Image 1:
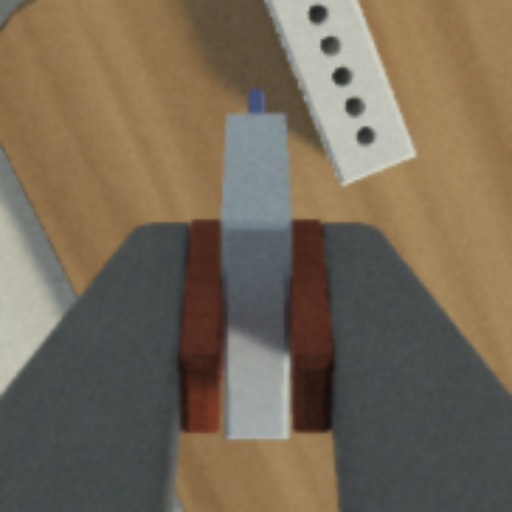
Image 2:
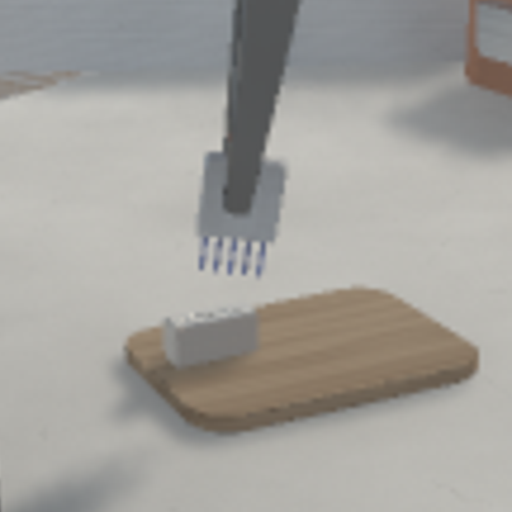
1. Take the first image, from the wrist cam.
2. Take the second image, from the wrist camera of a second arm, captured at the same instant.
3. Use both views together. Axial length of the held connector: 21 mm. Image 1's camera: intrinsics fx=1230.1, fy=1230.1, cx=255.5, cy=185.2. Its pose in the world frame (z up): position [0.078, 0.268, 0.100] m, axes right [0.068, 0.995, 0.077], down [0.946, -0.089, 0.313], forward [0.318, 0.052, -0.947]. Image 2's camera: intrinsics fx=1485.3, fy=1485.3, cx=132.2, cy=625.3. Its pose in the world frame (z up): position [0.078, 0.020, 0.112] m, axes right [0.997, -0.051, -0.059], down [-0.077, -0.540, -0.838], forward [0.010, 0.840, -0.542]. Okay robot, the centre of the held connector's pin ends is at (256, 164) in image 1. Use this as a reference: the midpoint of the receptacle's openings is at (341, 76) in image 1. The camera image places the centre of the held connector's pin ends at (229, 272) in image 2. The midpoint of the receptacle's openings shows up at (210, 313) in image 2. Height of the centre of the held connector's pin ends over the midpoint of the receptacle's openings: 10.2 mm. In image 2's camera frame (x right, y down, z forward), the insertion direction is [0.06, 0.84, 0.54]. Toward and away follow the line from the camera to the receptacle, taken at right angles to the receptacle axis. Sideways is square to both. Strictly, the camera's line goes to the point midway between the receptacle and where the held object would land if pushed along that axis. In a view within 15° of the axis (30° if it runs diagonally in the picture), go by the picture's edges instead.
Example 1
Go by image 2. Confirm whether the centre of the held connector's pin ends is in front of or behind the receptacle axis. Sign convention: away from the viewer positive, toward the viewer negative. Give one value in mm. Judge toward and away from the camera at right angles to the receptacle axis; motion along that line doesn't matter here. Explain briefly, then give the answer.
Image 2: tip at (229, 272), receptacle at (210, 313)
Image 1: tip at (256, 164), receptacle at (341, 76)
Let g be the gap along the axis, d the offset away from image 2's camera, and s the offset to the right in image 2
s ≈ 3.7 mm
In image 2 it looks 6.9 mm out along the axis: 0.93 g + 0.36 d = 6.9
In image 1 it looks -8.0 mm across the axis (right is positive): 0.83 d - 0.55 s = -8.0
Solving: g = 10.2 mm, d = -7.2 mm
Answer: -7.2

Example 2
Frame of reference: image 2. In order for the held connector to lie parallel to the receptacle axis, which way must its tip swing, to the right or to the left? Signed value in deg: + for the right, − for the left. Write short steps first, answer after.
Tip at (229, 272)
10 mm back along its center line: (237, 218)
If it were straight, that would be at (228, 216)
The difference has a component of 9.2 px to the right
At about 5.81 px/mm, that's 9.2 / 5.81 = 1.6 mm
Its rear end leans asin(1.6 / 10) = 9° that way, so its tip points to the left
Answer: 9

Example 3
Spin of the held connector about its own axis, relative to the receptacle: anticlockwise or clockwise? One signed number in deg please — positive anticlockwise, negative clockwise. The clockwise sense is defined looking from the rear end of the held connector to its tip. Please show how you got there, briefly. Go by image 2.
Across its tip, its midline runs from (198, 269) to (261, 275)
Matched to the receptacle, that would run from (201, 274) to (258, 270)
So it's rolled about 22° clockwise
Answer: -22

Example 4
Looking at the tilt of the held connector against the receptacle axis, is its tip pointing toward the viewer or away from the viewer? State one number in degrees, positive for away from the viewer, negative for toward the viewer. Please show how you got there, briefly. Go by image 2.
If it were straight, the held connector would be seen about 70° from end-on
It's seen about 66° from end-on
Its rear end leans 70 - 66 = 4° toward the viewer, so its tip points away from the viewer
Answer: 4

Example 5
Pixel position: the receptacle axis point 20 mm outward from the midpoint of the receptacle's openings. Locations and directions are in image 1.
(390, 153)

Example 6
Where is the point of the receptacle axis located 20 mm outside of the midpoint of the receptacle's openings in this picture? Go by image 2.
(207, 206)

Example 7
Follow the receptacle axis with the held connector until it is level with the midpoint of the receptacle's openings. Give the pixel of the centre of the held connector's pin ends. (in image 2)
(231, 327)

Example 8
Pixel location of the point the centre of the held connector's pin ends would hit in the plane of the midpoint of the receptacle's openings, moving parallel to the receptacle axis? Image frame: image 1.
(245, 124)

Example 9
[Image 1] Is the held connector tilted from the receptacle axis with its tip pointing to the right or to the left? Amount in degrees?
8 deg right

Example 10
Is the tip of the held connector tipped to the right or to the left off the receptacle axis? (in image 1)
Right
